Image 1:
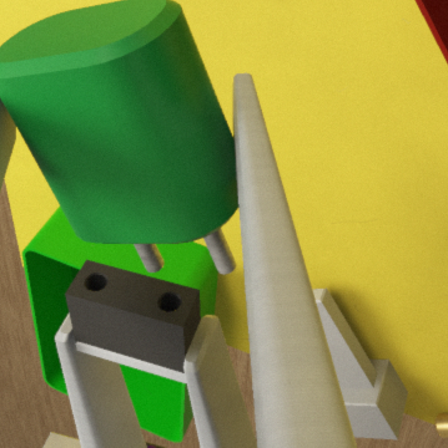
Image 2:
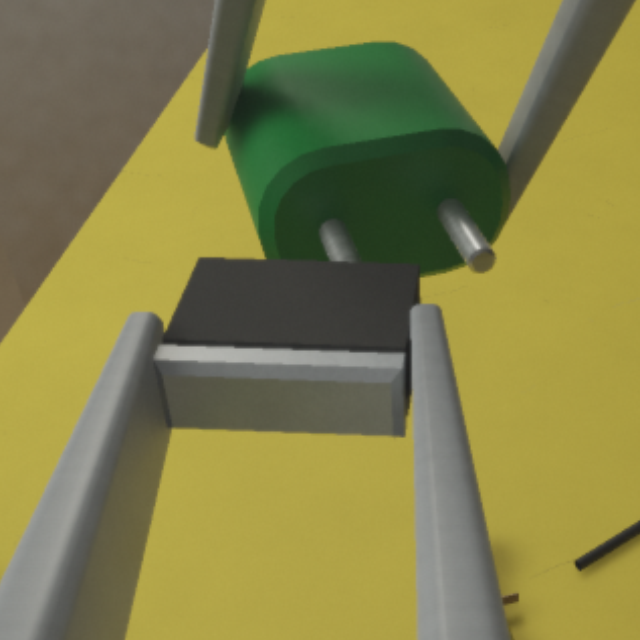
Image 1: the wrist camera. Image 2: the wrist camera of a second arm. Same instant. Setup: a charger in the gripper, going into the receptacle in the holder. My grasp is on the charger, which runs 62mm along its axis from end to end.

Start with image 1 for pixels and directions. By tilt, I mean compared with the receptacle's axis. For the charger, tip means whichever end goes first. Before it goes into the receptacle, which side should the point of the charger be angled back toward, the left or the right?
It should be angled back toward the left.
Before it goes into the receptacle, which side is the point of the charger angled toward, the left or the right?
It's angled toward the right.
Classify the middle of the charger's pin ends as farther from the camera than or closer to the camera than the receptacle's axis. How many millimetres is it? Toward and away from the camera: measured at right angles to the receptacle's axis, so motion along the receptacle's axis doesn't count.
3.5 mm closer
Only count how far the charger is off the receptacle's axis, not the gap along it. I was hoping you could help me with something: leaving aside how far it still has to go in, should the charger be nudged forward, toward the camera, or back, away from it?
back
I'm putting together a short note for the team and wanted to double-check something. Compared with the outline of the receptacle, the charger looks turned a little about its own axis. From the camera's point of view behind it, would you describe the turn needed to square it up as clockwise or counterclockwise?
Counterclockwise
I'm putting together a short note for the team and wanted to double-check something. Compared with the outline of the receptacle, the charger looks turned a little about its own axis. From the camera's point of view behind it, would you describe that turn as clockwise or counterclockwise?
Clockwise
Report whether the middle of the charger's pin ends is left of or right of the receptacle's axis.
right
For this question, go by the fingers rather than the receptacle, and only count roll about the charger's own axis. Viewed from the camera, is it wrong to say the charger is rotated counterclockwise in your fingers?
Yes
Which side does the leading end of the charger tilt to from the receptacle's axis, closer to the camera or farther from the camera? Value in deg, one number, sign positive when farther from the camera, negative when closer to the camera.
-11.7
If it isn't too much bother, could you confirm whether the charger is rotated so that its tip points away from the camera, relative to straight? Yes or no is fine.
No
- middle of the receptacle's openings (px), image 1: (132, 291)
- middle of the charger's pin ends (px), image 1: (191, 268)
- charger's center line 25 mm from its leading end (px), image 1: (150, 181)
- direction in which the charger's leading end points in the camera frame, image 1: [0.32, 0.85, 0.42]
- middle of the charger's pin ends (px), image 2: (421, 274)
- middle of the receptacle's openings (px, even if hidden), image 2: (312, 293)
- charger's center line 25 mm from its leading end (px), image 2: (380, 198)
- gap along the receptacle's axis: 10.3 mm
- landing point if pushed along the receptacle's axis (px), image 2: (414, 315)
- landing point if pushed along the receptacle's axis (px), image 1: (192, 296)
